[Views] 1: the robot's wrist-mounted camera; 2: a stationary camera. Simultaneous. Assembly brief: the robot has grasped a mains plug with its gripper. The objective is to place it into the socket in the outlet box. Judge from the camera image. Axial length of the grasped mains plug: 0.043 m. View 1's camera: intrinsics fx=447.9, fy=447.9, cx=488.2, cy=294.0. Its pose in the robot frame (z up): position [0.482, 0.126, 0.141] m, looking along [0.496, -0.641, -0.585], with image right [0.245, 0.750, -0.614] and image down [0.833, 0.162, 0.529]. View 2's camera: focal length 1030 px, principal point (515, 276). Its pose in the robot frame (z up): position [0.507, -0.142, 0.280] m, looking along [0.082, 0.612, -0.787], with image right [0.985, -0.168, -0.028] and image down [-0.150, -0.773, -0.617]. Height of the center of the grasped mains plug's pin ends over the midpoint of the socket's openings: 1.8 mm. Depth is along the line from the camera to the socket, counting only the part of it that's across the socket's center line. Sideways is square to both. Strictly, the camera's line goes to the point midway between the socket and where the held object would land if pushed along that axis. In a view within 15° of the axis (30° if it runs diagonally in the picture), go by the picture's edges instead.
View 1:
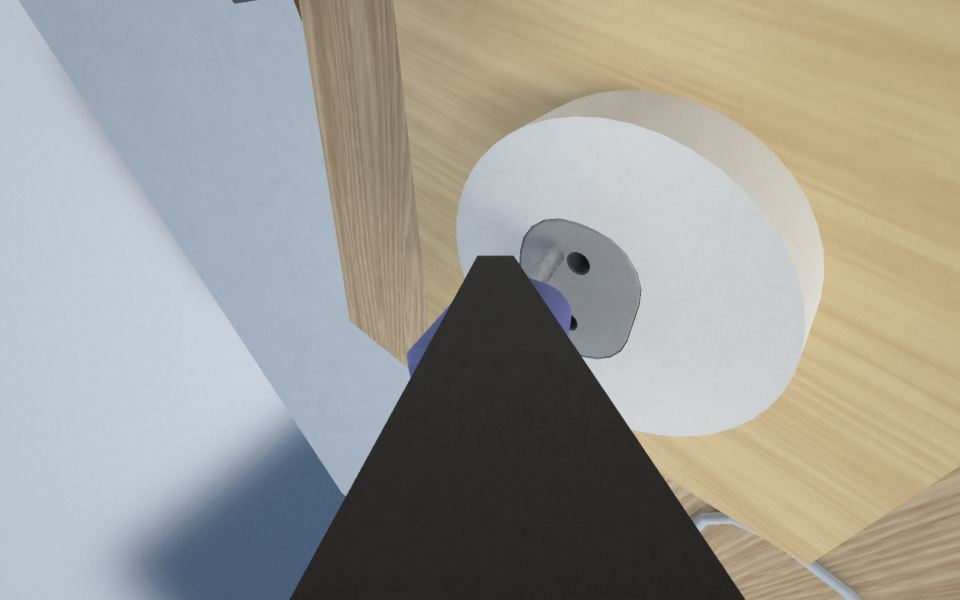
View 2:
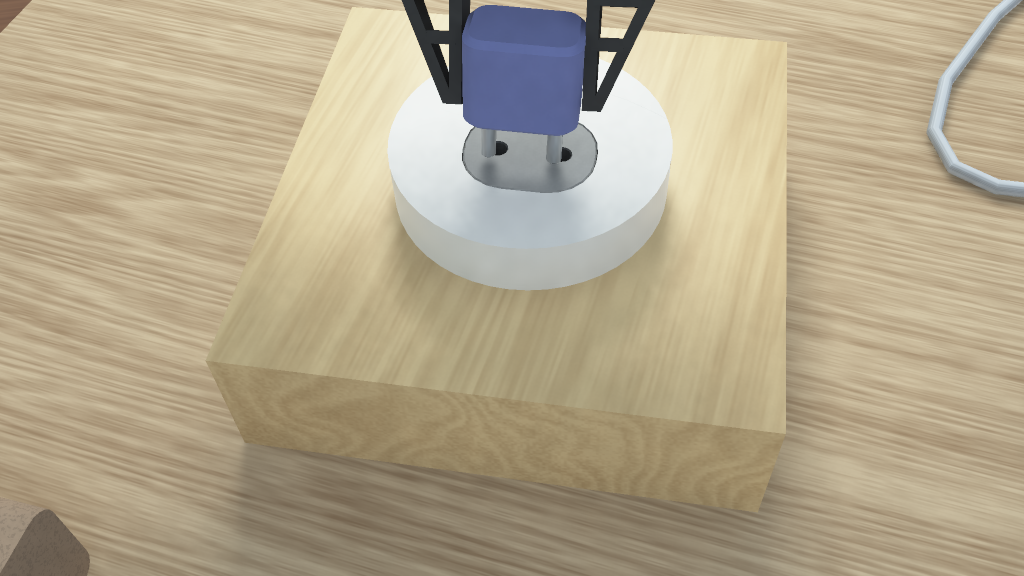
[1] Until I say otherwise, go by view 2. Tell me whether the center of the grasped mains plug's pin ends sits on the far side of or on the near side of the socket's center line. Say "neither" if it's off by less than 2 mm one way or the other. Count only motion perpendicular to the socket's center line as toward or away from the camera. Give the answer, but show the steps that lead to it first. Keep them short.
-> View 2: tip at (520, 157), socket at (529, 151)
View 1: tip at (553, 284), socket at (572, 294)
Let g be the gap along the axis, d the offset away from view 2's camera, and s the offset to the right in view 2
s ≈ -2.7 mm
In view 2 it looks -1.6 mm out along the axis: 0.71 g + 0.71 d = -1.6
In view 1 it looks 1.4 mm out along the axis: 0.73 g - 0.38 d + 0.57 s = 1.4
Solving: g = 1.9 mm, d = -4.1 mm
=> Near side
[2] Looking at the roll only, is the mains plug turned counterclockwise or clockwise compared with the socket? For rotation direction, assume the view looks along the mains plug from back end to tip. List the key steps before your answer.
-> Across its tip, its midline runs from (481, 153) to (560, 161)
Matched to the socket, that would run from (481, 152) to (560, 161)
So it's rolled about 2° counterclockwise
=> Counterclockwise
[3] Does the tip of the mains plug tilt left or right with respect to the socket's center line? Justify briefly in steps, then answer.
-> Tip at (520, 157)
30 mm back along its center line: (523, 68)
If it were straight, that would be at (518, 77)
The difference has a component of 6.0 px right
At about 3.73 px/mm, that's 6.0 / 3.73 = 1.6 mm
Its back end leans asin(1.6 / 30) = 3° that way, so its tip points left
=> Left
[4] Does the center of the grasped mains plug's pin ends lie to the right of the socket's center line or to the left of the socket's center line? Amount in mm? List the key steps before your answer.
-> Tip at (520, 157), socket at (529, 151)
Gap along the axis ≈ 1.8 mm
Pushed straight in, it lands at (521, 161)
Its miss has a component of 9.1 px left
Scale that way ≈ 3.42 px/mm
Offset = 9.1 / 3.42 = 2.7 mm
=> Left, 2.7 mm
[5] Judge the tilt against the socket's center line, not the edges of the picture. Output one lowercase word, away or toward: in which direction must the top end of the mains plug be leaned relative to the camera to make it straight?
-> toward
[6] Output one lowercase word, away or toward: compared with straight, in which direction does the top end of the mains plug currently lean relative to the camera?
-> away
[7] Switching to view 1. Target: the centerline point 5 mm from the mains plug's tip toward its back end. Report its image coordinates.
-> (544, 297)
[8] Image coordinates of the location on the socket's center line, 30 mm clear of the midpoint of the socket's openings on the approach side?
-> (498, 371)
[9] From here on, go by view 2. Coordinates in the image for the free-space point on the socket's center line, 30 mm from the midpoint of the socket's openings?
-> (528, 72)
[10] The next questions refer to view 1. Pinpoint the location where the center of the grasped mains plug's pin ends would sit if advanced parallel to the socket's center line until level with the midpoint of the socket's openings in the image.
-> (557, 280)
